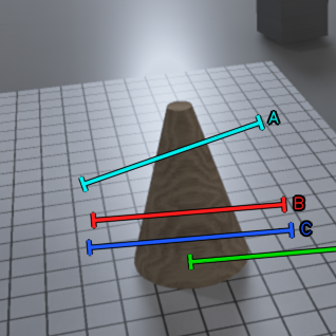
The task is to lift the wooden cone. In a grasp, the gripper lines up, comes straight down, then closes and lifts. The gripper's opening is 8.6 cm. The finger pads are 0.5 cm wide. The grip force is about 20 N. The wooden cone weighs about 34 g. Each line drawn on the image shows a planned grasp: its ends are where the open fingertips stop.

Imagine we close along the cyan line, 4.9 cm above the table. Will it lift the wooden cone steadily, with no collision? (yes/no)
yes
